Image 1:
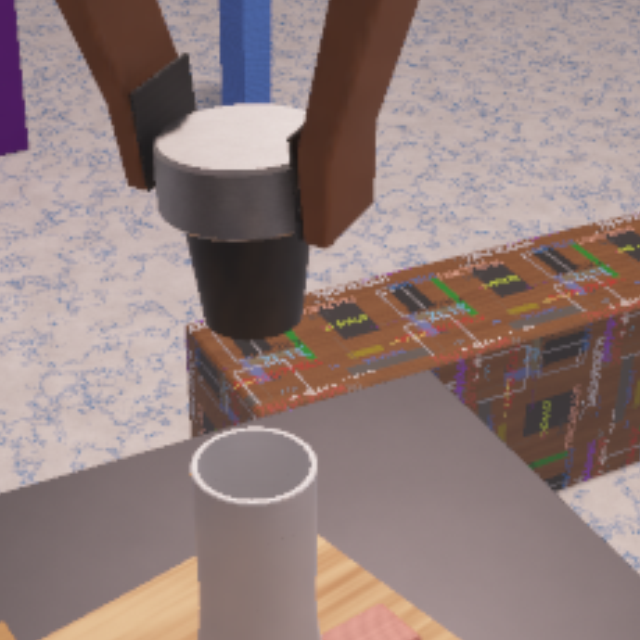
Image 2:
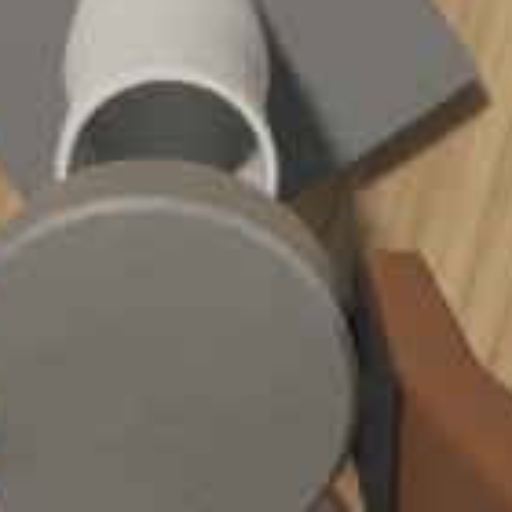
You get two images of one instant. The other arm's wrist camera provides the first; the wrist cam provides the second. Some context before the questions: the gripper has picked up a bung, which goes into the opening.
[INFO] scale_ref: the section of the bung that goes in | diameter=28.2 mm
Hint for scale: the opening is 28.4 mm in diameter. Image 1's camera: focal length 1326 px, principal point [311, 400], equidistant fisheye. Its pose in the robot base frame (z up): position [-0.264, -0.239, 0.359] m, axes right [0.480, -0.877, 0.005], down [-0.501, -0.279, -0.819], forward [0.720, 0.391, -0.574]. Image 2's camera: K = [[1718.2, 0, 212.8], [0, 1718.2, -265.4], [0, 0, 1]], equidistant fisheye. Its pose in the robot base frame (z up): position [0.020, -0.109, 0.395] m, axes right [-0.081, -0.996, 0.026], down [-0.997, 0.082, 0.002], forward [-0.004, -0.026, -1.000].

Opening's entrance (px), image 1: [254, 463]
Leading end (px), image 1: [253, 314]
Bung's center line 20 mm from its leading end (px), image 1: [249, 237]
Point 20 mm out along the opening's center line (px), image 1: [252, 397]
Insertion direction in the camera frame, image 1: [-0.01, 0.82, 0.57]
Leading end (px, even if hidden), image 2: [166, 258]
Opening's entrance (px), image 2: [166, 176]
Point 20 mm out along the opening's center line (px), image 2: [166, 215]
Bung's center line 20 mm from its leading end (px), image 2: [159, 314]
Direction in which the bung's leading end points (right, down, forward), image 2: [0.01, 0.00, 1.00]
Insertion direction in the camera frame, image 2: [-0.03, 0.00, 1.00]
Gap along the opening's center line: 43 mm
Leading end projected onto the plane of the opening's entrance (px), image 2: [166, 168]
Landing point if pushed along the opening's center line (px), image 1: [256, 461]
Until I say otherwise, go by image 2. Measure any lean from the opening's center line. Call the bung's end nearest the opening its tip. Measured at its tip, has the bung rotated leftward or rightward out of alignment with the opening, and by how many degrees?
Rightward, 2°
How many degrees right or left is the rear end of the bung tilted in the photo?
2° left.
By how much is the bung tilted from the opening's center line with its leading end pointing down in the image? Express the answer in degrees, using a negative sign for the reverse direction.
0
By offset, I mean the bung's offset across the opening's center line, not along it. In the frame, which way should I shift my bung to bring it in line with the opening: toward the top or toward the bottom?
bottom
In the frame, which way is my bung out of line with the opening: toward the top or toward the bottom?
top
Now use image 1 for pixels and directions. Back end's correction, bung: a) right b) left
a
